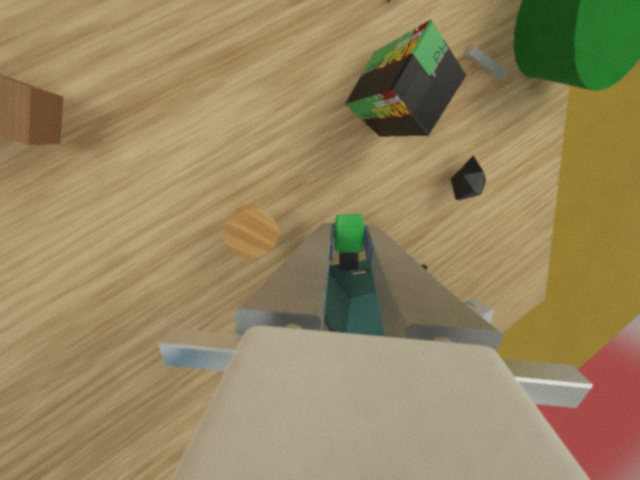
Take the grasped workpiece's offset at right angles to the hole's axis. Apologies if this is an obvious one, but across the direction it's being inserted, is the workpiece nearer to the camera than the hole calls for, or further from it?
nearer

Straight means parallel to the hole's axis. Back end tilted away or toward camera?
away

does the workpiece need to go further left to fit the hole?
no

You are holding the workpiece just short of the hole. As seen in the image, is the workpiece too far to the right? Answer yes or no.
No

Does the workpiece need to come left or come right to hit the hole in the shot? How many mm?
Right, 7 mm

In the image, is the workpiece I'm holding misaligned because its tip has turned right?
Yes

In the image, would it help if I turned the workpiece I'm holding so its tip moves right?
No

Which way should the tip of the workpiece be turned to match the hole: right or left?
Left

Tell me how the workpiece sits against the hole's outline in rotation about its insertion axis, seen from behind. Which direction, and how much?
Clockwise, 26 degrees

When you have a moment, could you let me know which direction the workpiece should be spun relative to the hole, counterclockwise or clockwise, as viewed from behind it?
Counterclockwise

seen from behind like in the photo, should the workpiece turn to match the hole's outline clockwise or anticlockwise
anticlockwise
